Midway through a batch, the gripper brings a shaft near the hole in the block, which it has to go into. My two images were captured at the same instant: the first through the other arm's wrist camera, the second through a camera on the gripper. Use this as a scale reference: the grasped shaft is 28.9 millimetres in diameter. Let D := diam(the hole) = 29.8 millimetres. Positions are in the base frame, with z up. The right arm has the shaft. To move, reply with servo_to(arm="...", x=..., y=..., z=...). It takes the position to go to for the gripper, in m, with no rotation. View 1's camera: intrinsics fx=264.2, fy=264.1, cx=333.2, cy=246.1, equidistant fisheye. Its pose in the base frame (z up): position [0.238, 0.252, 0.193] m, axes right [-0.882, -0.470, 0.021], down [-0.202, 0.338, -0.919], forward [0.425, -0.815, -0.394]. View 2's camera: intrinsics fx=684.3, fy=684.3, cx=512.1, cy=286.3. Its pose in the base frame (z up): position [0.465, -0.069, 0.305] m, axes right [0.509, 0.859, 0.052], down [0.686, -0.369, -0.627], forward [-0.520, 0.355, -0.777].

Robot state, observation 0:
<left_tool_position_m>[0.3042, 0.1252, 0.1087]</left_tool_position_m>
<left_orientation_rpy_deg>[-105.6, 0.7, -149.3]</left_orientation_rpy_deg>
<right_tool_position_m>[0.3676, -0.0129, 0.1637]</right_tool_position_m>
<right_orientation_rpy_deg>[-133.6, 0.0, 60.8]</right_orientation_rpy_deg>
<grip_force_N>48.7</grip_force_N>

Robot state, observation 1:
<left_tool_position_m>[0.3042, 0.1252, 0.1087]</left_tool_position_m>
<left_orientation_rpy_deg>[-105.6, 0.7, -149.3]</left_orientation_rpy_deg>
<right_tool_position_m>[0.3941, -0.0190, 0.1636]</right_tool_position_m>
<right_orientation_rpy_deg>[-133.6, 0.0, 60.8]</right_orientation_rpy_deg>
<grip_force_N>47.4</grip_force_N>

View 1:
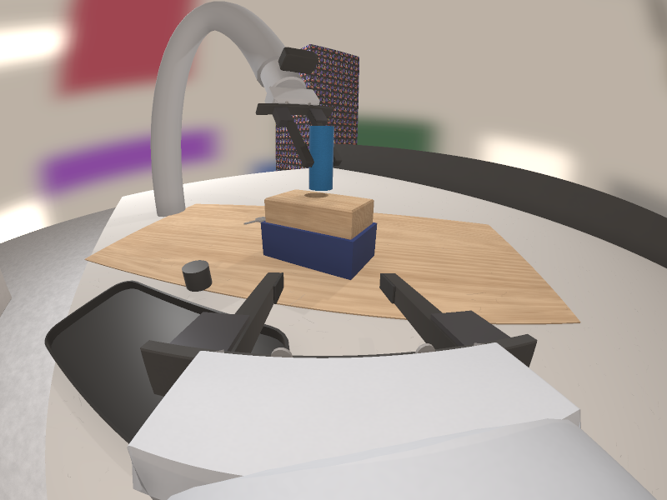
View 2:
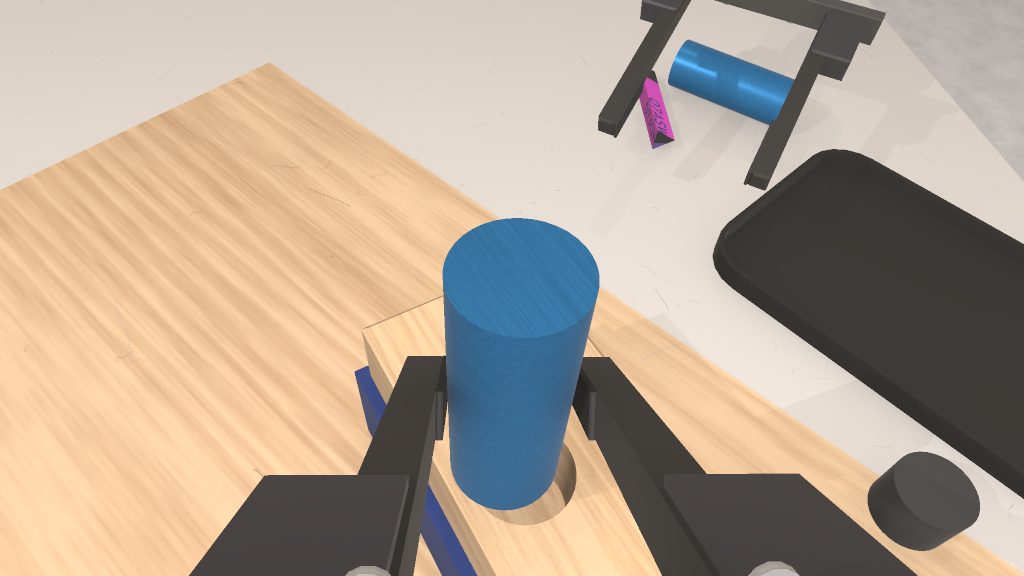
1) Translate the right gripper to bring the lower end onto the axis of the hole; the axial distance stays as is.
servo_to(arm="right", x=0.3974, y=-0.0143, z=0.1636)
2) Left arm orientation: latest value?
[-105.6, 0.7, -149.3]
